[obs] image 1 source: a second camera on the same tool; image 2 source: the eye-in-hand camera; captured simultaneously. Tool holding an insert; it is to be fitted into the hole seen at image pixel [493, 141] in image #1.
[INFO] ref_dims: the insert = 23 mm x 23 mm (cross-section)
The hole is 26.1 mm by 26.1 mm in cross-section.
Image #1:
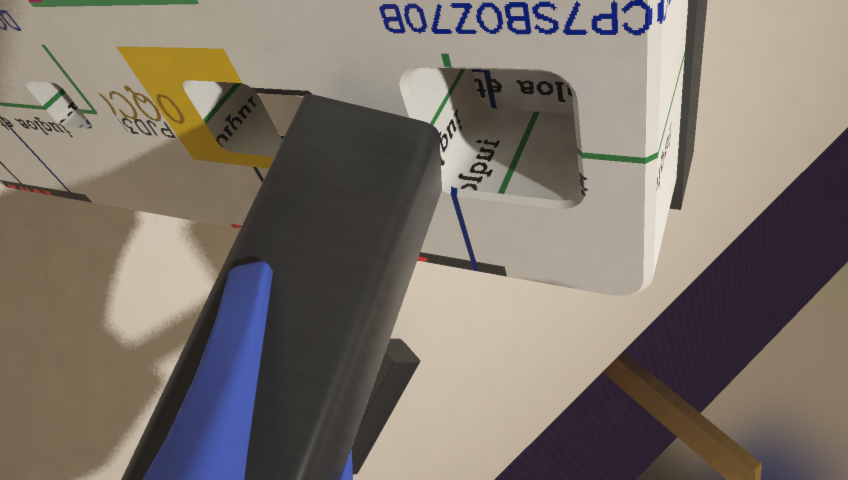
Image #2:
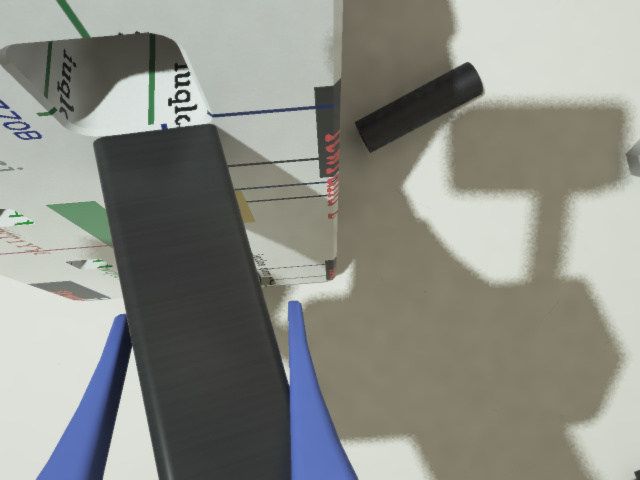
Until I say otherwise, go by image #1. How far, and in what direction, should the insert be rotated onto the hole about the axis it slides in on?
16.5 degrees counterclockwise
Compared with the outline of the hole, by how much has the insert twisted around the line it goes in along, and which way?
Clockwise, 16.5°.
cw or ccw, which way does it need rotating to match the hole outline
ccw
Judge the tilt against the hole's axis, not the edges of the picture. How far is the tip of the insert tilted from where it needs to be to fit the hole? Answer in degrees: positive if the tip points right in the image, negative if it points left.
-7.7°
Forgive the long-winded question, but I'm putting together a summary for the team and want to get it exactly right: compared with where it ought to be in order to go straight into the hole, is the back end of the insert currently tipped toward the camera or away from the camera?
Away
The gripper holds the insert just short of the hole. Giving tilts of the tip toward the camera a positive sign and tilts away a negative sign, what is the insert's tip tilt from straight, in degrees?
+10.4°
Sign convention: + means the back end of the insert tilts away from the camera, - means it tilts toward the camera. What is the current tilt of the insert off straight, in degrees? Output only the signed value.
+10.4
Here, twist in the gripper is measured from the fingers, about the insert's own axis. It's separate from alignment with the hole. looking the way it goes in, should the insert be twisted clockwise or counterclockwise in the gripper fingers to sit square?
counterclockwise
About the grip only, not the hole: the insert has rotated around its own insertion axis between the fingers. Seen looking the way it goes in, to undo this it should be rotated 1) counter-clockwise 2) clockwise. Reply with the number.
1
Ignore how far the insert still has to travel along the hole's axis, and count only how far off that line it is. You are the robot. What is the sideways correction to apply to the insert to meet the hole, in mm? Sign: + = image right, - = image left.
+16 mm
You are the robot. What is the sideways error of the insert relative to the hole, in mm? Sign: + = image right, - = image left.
-16 mm
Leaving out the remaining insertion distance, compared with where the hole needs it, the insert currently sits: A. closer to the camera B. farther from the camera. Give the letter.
B
